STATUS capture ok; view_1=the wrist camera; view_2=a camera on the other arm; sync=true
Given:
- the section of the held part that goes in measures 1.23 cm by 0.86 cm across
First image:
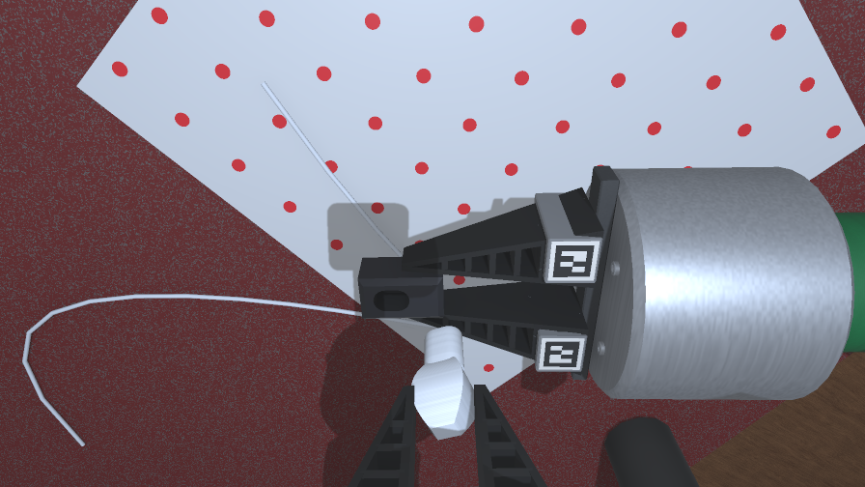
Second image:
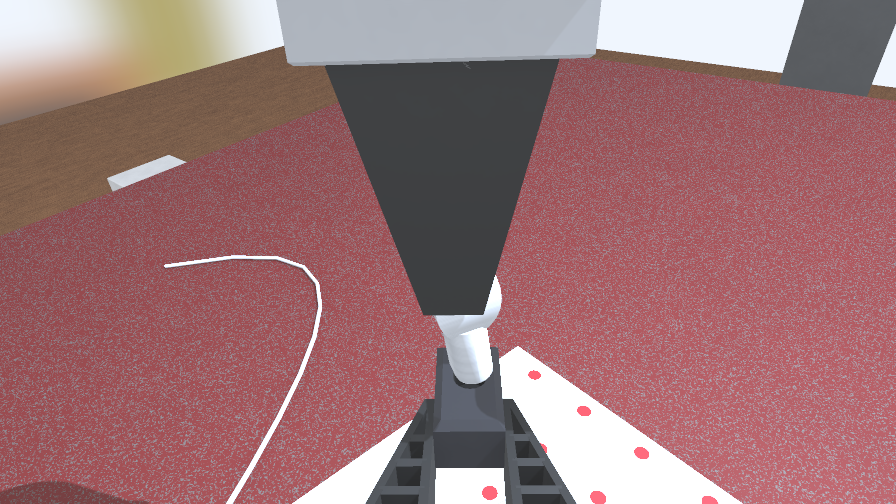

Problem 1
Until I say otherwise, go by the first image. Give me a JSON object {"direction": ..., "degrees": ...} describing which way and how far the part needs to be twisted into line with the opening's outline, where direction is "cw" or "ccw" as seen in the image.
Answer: {"direction": "cw", "degrees": 19}
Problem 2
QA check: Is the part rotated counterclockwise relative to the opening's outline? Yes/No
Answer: Yes
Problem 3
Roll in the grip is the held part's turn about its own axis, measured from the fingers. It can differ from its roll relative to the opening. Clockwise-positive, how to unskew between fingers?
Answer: +19°
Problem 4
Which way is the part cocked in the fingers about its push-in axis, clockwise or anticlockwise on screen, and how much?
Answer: anticlockwise, 19°
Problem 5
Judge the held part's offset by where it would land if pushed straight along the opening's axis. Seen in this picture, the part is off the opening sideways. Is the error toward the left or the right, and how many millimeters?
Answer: Toward the right, 18.0 mm
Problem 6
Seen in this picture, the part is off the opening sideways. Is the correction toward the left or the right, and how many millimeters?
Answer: Toward the left, 18.0 mm
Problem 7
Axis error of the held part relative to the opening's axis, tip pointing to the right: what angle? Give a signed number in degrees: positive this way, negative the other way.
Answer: -1
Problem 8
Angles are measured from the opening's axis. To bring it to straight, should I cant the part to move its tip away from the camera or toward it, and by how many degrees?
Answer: Tip away from the camera, 7°
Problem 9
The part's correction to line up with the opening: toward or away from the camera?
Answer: Away
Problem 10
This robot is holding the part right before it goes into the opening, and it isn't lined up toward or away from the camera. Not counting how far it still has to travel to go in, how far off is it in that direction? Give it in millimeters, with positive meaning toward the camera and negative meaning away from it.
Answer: +1.6 mm
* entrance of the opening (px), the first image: (391, 300)
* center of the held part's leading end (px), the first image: (443, 336)
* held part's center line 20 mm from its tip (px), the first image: (444, 387)
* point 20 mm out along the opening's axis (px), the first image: (387, 338)
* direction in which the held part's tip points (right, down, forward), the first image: [0.00, -0.61, 0.79]
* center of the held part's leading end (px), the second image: (470, 365)
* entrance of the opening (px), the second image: (469, 371)
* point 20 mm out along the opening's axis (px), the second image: (469, 313)
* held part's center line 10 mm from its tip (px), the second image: (464, 331)
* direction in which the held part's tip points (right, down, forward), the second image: [0.16, 0.83, 0.53]
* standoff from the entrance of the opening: 19.6 mm
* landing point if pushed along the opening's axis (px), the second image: (471, 424)
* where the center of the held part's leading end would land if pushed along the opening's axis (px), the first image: (442, 299)
